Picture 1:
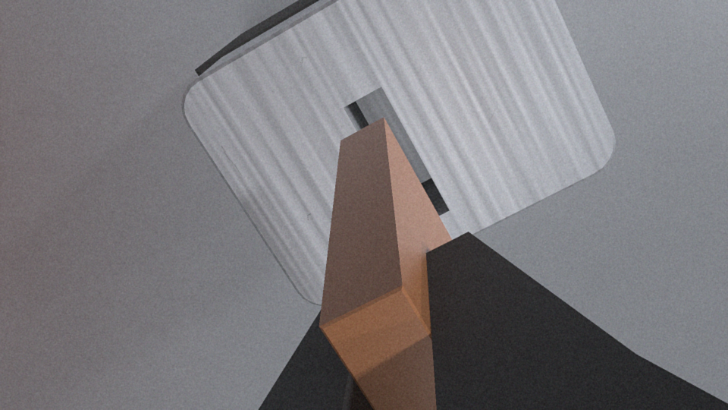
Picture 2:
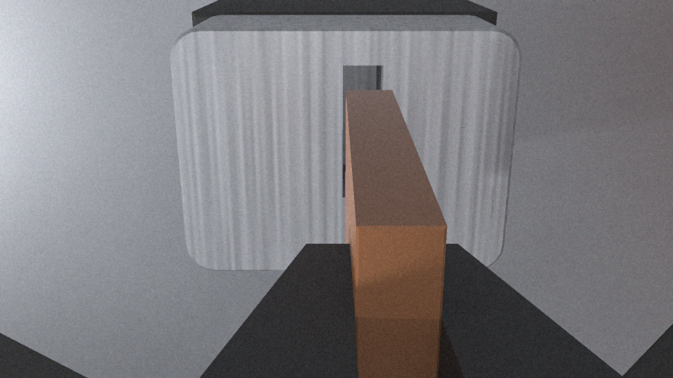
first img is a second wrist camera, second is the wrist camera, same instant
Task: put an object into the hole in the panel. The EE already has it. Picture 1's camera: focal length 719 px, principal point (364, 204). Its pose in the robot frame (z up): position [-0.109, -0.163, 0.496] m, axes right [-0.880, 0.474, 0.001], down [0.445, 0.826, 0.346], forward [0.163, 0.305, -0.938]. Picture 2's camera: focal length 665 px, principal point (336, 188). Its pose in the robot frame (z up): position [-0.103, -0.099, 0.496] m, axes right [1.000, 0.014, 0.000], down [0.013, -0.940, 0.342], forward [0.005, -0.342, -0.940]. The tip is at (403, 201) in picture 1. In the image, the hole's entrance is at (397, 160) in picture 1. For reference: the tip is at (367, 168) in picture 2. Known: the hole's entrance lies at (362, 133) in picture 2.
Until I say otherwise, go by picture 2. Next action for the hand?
It's lined up and straight, so push it straight in.
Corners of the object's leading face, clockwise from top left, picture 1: (340, 140), (383, 116), (462, 258), (421, 278)
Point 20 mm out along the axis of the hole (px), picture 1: (404, 201)
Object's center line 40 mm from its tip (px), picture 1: (427, 358)
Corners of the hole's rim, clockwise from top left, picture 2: (342, 65), (383, 65), (380, 197), (342, 197)
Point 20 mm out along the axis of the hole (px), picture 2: (367, 169)
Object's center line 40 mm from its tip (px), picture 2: (387, 302)
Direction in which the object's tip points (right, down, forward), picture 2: [0.00, -0.34, 0.94]
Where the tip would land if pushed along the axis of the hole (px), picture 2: (362, 133)
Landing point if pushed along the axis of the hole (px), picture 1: (397, 160)

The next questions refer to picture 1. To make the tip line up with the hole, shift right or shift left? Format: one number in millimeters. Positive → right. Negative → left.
+0.1
